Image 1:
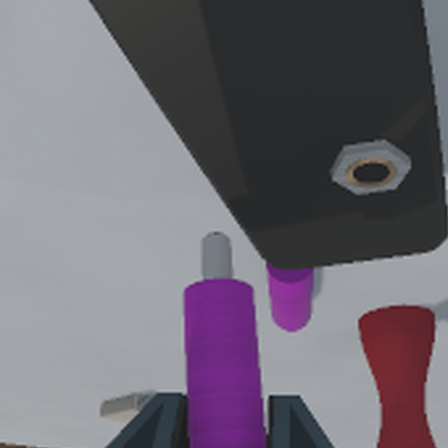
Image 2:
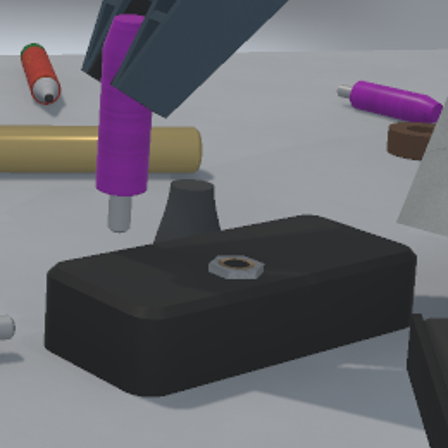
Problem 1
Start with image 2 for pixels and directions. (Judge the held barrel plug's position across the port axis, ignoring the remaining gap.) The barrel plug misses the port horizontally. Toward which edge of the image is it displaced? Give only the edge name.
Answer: left
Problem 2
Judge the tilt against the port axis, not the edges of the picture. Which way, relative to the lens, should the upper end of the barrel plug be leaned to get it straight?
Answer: Away from the lens
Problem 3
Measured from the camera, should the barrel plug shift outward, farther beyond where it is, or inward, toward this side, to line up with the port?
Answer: Inward
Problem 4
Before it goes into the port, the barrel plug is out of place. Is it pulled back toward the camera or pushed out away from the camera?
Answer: Pushed out
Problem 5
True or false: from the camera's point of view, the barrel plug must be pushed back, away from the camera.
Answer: False
